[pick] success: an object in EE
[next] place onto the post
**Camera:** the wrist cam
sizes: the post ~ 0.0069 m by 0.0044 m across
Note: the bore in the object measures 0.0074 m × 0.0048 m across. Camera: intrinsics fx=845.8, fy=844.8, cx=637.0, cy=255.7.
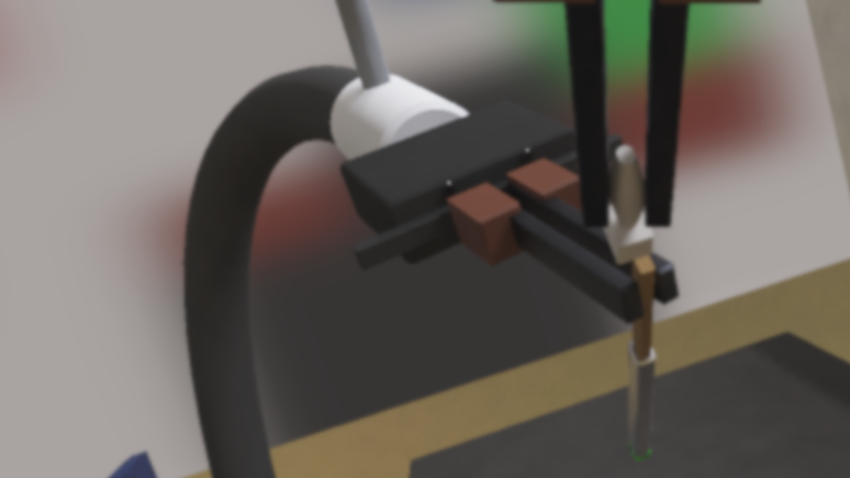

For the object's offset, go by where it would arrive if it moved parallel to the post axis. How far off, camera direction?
3 mm too close to the camera.

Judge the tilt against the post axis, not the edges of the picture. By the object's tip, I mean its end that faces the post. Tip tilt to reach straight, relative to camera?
5.1° toward the camera.

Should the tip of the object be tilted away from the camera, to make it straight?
No

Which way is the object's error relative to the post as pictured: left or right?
Left

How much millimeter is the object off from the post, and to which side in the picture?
4 mm to the left

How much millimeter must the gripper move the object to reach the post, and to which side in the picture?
4 mm to the right

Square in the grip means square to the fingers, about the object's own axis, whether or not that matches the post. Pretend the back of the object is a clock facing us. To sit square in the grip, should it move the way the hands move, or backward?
It should move the way the hands move, 20.2°.

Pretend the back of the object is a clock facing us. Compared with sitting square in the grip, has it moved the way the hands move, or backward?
It has moved backward, 20.2°.

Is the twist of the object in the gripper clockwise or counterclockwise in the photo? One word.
counterclockwise
